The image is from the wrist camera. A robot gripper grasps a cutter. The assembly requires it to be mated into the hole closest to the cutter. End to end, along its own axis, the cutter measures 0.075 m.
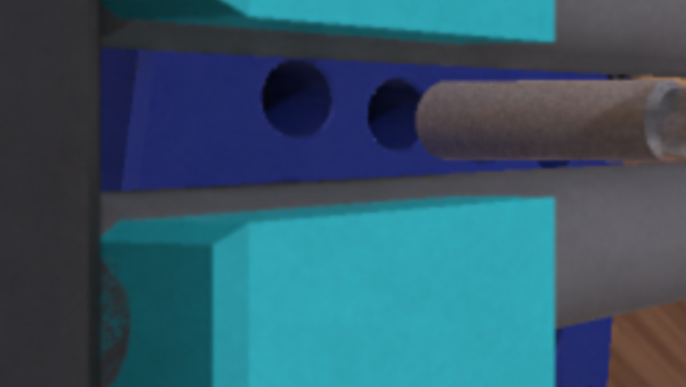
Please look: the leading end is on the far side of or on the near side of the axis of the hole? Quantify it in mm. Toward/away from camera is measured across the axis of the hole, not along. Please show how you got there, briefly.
Leading end at [440, 120], hole at [300, 98]
Gap along the axis ≈ 21.7 mm
Pushed straight in, it lands at [300, 122]
Its miss has a component of 0.5 px to the near side
Scale that way ≈ 6.87 px/mm
Offset = 0.5 / 6.87 = 0.1 mm
Answer: near side, 0.1 mm
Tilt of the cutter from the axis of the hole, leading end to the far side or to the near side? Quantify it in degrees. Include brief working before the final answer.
Leading end at [440, 120]
30 mm back along its center line: [650, 120]
If it were straight, that would be at [649, 117]
The difference has a component of 0.9 px to the far side
At about 5.22 px/mm, that's 0.9 / 5.22 = 0.2 mm
Its rear end leans asin(0.2 / 30) = 0° that way
Answer: 0°
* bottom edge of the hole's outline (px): [301, 137]
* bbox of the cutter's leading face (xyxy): [415, 89, 464, 151]
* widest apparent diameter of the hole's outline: 78 px
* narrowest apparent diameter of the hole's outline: 69 px
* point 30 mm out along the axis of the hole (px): [496, 95]
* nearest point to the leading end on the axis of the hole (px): [440, 96]
